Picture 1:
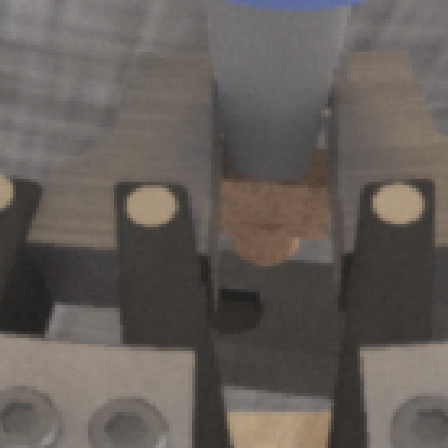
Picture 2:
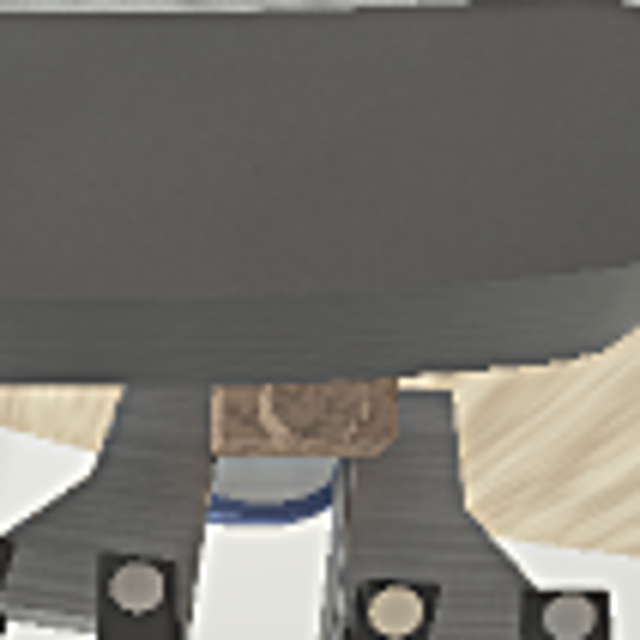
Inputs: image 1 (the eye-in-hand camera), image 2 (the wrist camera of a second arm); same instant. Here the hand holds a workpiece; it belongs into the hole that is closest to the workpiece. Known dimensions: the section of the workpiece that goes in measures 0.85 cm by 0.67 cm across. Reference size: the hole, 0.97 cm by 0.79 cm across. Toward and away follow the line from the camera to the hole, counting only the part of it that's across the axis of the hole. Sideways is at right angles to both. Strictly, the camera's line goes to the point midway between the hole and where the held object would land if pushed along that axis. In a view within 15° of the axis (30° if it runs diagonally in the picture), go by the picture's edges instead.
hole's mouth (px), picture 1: [231, 305]
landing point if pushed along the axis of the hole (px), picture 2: [357, 267]

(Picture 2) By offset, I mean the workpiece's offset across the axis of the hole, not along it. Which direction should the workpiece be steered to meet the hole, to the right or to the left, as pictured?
It should be steered to the right.

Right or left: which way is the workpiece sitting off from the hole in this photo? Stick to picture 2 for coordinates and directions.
left
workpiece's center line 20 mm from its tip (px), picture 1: [269, 147]
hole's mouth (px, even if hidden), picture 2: [437, 266]
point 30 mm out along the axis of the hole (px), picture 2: [380, 407]
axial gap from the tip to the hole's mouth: 26.3 mm
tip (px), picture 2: [318, 393]

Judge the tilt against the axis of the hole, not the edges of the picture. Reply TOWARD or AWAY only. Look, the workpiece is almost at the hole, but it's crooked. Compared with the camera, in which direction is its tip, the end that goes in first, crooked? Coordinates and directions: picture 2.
TOWARD
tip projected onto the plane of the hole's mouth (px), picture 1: [267, 308]
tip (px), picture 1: [265, 241]
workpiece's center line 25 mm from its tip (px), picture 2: [284, 439]
